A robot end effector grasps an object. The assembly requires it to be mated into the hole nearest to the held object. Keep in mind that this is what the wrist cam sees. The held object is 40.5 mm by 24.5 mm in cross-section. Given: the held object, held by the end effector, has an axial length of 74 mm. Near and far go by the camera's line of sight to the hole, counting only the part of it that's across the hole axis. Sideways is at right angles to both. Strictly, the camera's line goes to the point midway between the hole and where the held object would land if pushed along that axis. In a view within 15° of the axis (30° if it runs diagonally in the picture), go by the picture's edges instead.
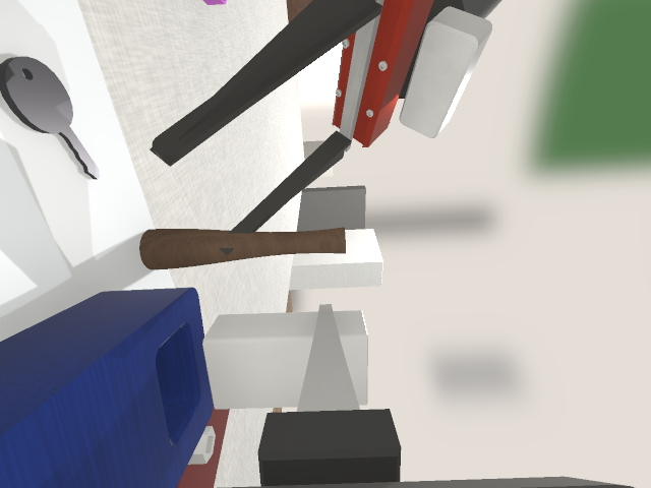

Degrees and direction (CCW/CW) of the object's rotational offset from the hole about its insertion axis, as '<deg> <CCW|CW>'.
5 CCW
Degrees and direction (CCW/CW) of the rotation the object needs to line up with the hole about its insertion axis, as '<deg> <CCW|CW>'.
5 CW
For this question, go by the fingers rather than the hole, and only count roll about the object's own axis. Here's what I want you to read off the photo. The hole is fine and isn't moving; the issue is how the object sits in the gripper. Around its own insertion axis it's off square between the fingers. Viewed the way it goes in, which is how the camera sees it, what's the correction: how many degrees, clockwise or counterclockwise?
5 degrees clockwise
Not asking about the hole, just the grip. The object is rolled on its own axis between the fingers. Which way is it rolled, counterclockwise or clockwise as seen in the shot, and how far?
Counterclockwise, 5°
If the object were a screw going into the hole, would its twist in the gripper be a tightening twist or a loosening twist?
It would be a loosening twist of 5 degrees.
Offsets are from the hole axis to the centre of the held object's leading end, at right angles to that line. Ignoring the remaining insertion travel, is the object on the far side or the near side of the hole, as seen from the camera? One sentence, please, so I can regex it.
It is on the far side.
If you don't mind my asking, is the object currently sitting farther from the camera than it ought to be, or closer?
farther
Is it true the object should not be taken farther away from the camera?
Yes
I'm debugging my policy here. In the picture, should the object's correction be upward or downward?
Downward
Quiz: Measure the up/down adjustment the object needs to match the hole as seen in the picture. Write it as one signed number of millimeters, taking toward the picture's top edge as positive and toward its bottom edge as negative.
-8.0 mm
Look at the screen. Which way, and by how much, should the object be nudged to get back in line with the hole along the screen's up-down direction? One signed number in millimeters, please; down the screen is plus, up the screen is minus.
+8.0 mm
